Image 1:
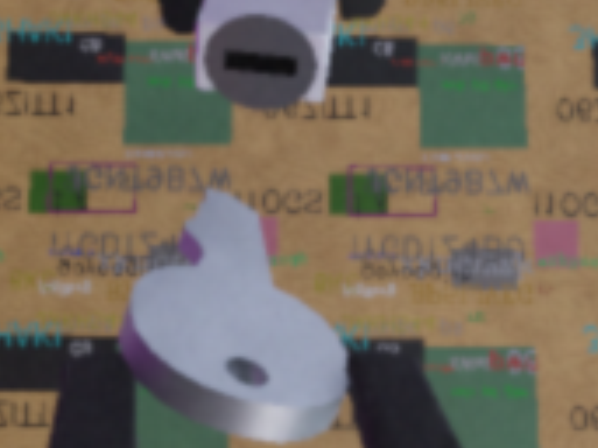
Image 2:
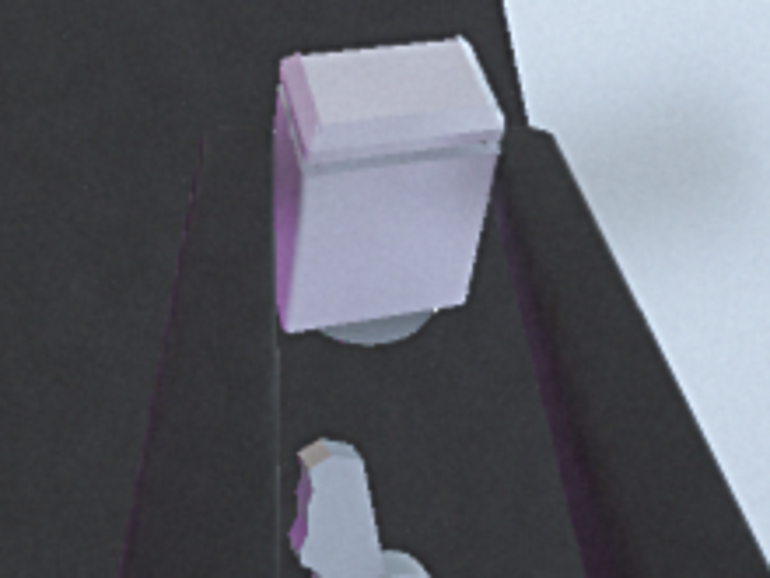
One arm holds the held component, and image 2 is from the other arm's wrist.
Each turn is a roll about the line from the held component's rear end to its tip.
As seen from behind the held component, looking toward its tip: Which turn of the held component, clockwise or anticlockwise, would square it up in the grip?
Anticlockwise
